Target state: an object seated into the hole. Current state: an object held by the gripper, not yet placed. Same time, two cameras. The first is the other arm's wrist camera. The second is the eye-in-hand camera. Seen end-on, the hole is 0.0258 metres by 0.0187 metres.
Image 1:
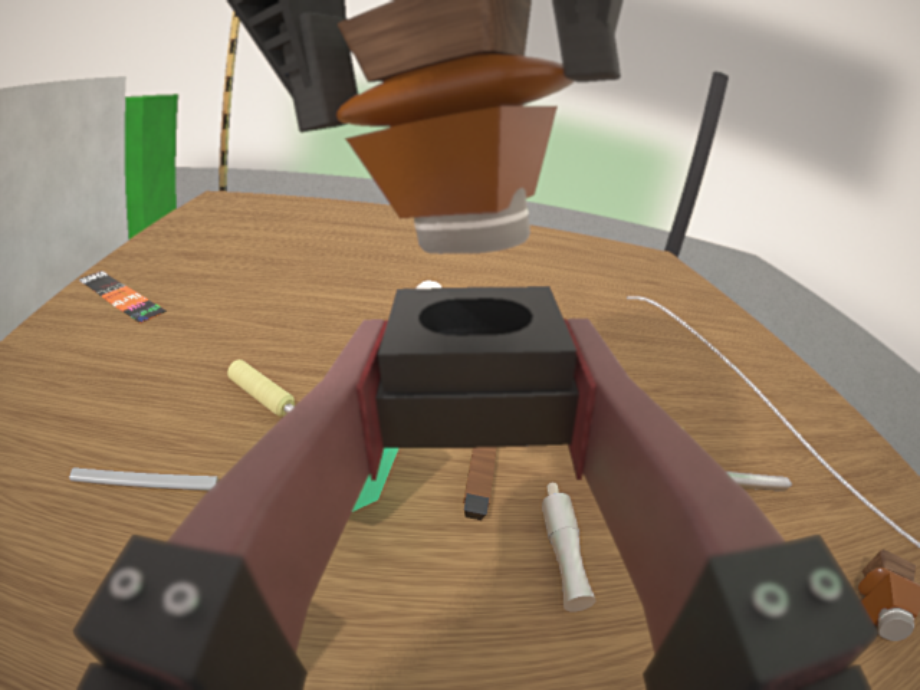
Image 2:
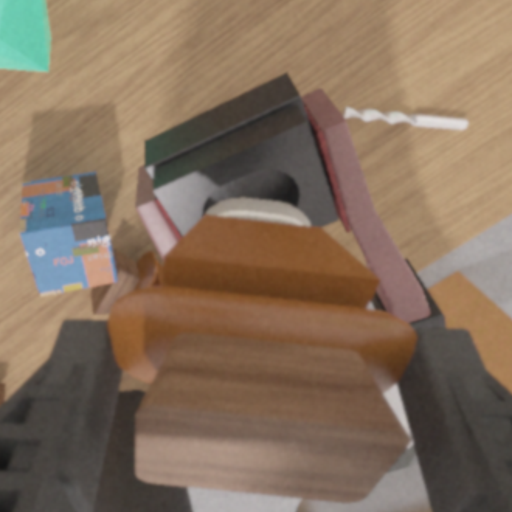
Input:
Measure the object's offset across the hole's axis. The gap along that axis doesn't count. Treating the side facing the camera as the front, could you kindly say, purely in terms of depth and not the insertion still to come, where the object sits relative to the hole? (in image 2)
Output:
In front of it
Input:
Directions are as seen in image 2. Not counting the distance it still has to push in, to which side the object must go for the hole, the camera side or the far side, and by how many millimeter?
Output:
To the far side, 4.9 mm.
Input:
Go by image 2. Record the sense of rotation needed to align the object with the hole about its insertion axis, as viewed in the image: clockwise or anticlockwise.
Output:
anticlockwise
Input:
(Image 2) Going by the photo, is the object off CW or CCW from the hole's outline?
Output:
It's off 30° CW.
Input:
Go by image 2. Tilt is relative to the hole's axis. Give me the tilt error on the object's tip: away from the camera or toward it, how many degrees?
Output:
Away from the camera, 4°
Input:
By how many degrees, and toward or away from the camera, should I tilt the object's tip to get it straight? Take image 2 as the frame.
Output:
4 degrees, toward the camera.
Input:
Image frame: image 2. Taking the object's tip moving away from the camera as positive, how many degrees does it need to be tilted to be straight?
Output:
-4°
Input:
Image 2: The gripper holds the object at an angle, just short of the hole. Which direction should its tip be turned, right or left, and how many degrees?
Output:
Left, 9 degrees
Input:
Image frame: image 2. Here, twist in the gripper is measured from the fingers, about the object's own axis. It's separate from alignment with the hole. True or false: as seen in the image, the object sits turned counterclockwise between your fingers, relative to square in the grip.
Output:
False
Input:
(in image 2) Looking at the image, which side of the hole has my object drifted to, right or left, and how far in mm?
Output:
Left, 0.8 mm
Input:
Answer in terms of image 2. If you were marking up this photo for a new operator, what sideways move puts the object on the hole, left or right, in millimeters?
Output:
Right, 0.8 mm
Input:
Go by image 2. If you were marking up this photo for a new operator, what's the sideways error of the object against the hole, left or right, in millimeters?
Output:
Left, 0.8 mm
